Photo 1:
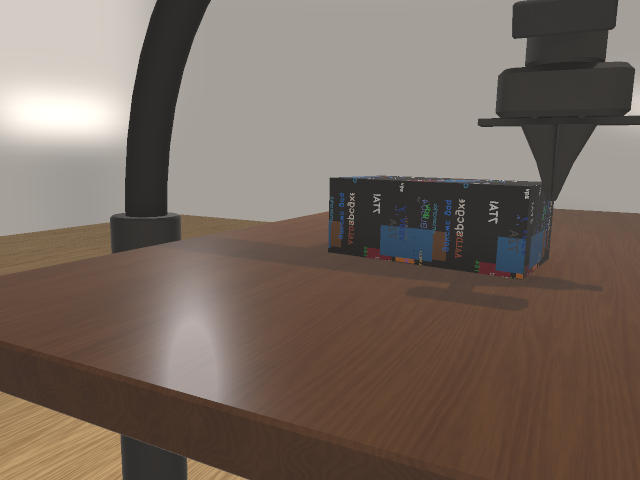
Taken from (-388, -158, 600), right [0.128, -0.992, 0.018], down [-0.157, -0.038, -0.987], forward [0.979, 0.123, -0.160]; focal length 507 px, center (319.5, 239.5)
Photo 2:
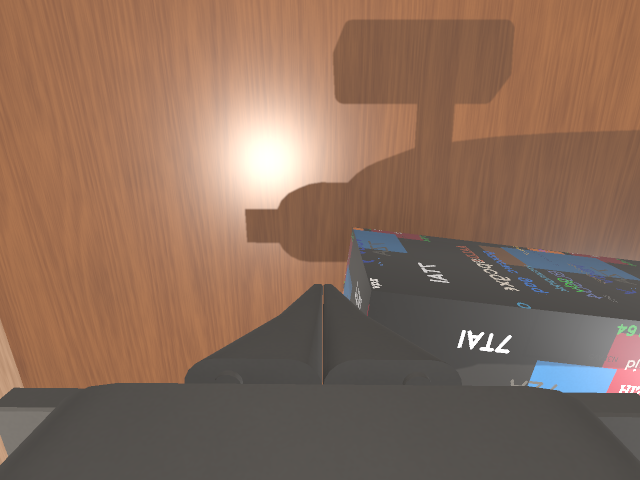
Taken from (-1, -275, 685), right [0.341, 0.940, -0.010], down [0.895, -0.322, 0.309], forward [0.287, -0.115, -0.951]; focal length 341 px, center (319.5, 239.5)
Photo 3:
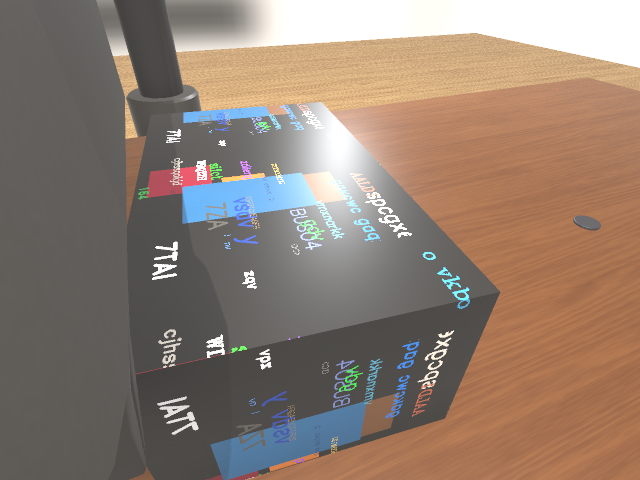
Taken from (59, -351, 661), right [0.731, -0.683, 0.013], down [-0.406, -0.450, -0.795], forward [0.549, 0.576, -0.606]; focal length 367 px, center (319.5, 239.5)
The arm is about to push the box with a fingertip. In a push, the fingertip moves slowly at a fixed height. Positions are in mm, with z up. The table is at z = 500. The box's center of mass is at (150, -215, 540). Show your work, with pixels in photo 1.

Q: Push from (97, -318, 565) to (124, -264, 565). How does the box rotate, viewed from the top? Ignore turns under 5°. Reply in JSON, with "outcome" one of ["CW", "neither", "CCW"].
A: Center of mass: (439, 218)
Path: (561, 201) to (494, 197)
Looking along the push, its line passes 1 mm left of the center of mass.
That leaves almost no lever to turn it.
Answer: {"outcome": "neither"}
